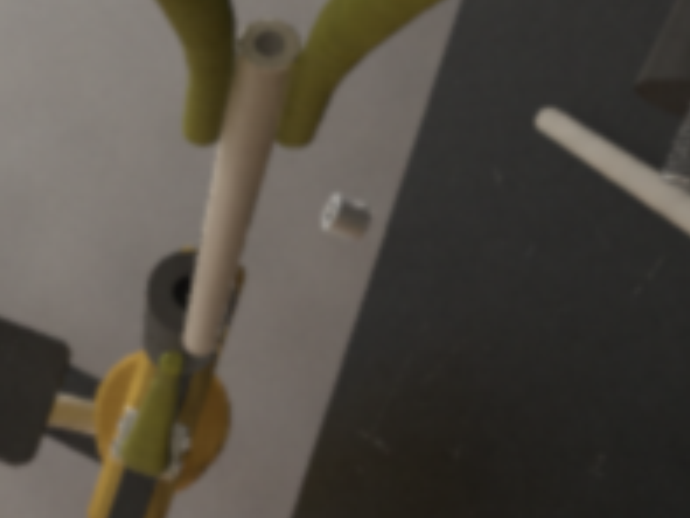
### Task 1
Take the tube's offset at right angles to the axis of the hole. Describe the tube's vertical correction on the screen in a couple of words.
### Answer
Move it up
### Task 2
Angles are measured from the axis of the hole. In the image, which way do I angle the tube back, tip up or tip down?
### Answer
Tip up
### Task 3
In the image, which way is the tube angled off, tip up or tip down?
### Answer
Tip down
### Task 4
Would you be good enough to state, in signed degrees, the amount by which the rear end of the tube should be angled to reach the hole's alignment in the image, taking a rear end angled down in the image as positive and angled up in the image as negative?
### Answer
+6°
